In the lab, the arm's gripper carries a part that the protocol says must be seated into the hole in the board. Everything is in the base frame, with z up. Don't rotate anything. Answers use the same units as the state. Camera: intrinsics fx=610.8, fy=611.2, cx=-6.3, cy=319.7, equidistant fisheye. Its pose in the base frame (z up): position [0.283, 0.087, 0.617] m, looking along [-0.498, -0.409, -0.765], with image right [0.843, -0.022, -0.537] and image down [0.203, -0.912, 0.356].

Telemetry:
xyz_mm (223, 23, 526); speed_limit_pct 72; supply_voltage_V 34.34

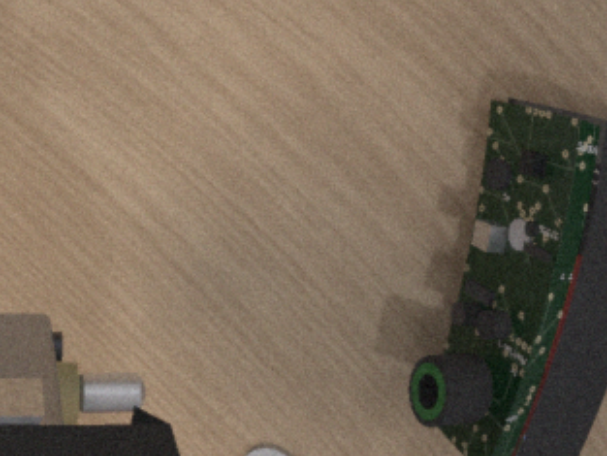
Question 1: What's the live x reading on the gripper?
223
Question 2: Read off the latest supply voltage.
34.34 V
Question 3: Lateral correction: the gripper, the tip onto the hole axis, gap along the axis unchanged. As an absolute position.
(225, 22, 530)
